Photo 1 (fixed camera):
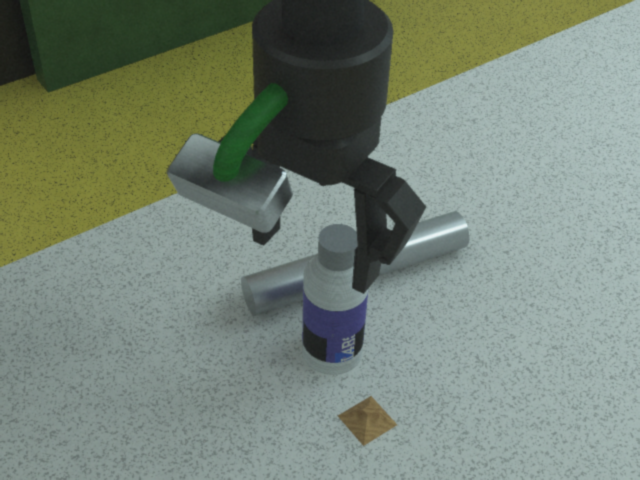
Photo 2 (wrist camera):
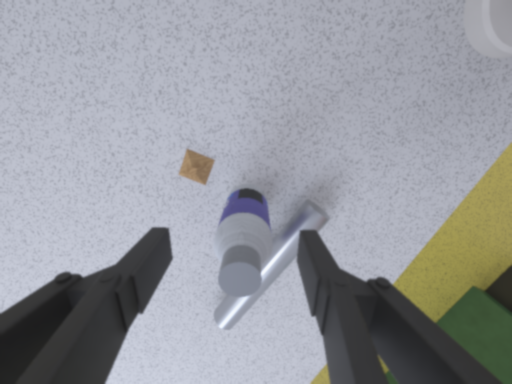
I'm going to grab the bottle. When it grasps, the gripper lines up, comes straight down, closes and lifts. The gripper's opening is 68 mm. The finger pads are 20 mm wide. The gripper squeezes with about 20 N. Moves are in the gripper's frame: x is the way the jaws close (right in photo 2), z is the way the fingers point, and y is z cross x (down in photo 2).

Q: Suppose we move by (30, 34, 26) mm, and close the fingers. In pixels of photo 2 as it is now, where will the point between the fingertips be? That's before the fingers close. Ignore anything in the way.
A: (280, 264)

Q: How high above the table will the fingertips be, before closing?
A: 109 mm

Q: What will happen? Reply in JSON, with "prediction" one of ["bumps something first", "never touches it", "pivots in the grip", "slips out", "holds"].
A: {"prediction": "bumps something first"}
